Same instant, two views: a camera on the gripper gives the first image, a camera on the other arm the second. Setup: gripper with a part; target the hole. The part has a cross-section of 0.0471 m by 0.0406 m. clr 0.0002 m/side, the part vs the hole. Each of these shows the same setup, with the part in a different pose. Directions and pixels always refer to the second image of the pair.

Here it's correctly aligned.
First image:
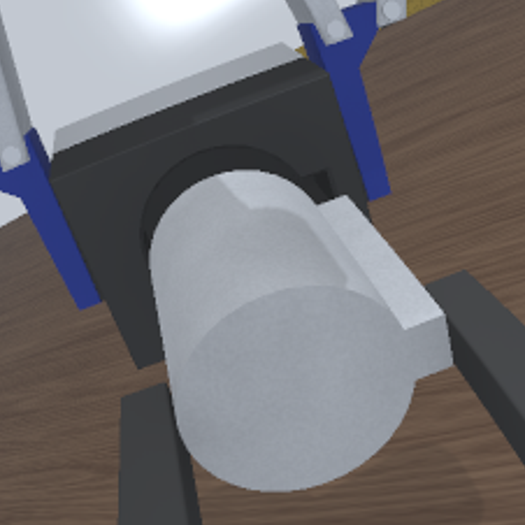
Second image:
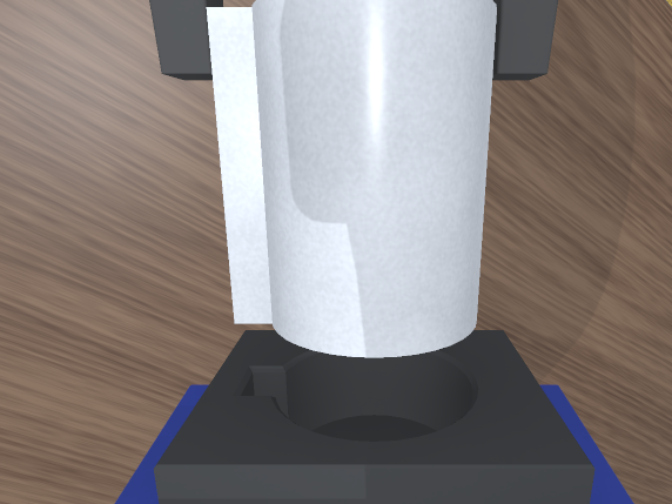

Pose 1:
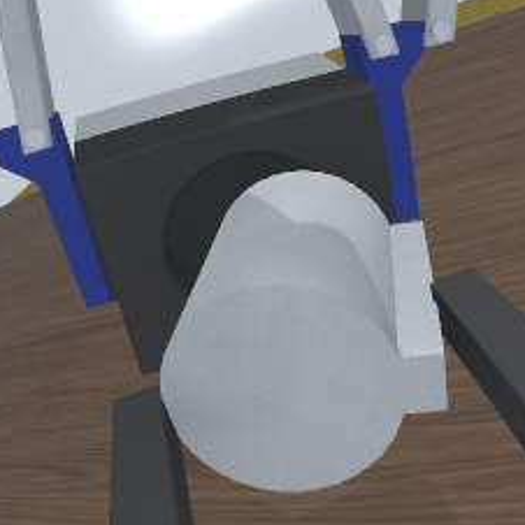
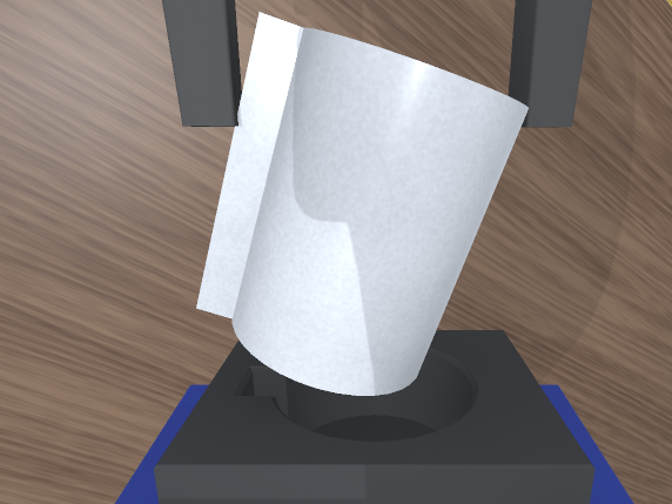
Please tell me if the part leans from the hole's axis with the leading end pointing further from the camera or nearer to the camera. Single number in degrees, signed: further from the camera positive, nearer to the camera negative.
5
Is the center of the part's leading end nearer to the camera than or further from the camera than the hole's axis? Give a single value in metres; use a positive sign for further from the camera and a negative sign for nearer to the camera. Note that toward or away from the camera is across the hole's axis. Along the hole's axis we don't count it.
0.0037

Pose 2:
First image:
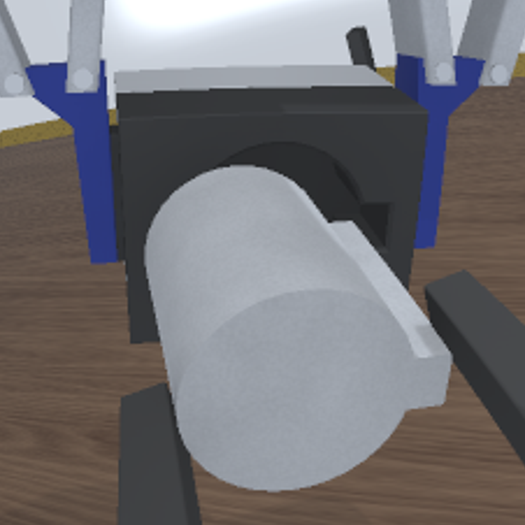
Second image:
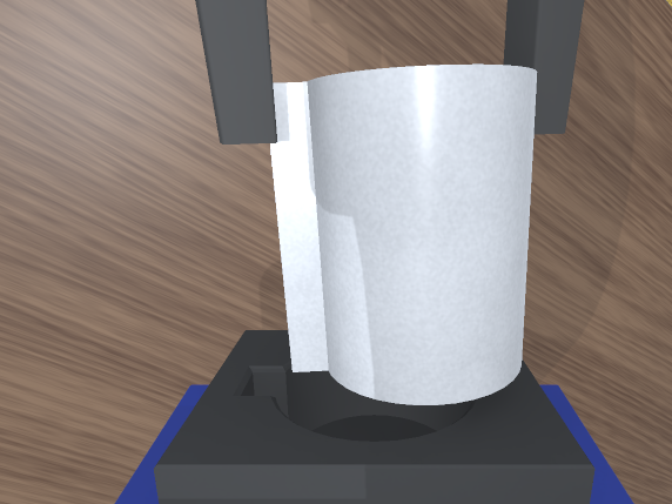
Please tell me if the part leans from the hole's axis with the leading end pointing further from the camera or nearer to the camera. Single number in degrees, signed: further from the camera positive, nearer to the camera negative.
0
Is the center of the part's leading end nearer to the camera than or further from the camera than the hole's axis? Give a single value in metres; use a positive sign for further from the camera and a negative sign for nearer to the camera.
0.0028

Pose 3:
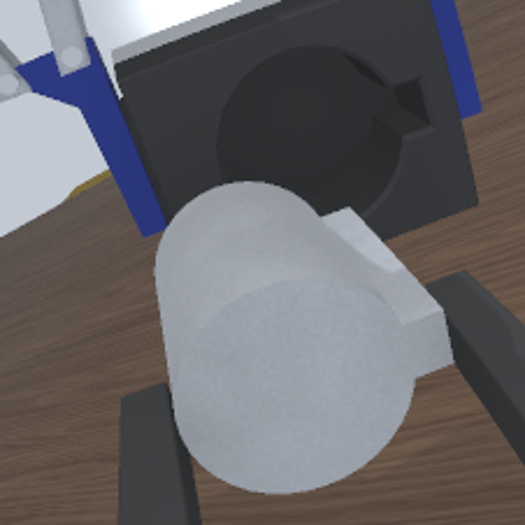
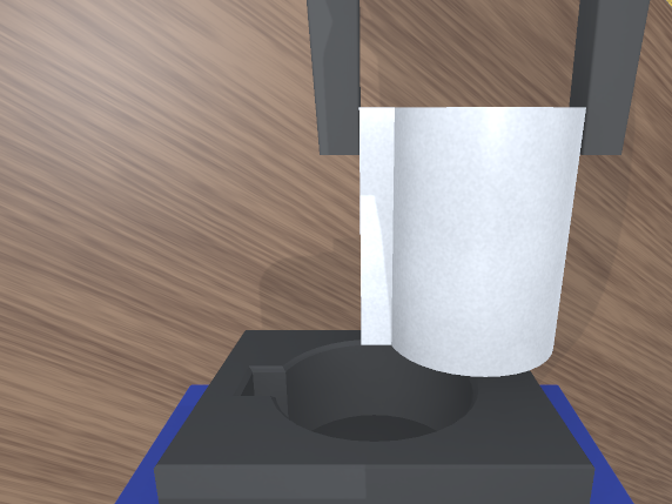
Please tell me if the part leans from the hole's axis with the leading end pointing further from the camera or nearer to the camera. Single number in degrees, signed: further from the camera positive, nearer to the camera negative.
3
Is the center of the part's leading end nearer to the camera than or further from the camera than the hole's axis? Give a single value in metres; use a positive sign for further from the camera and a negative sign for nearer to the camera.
0.0240

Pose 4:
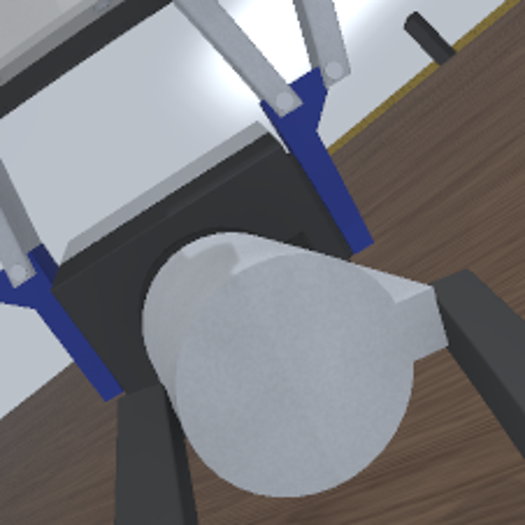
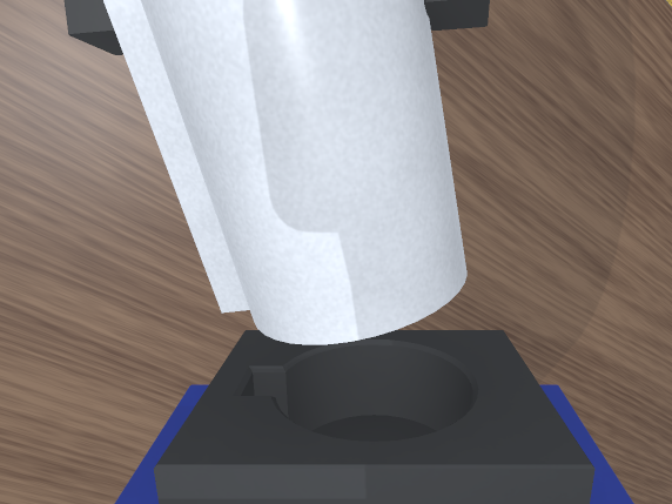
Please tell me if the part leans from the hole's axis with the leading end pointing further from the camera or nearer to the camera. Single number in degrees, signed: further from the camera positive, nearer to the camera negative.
7
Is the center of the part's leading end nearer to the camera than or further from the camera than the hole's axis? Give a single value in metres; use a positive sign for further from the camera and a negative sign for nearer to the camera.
-0.0043
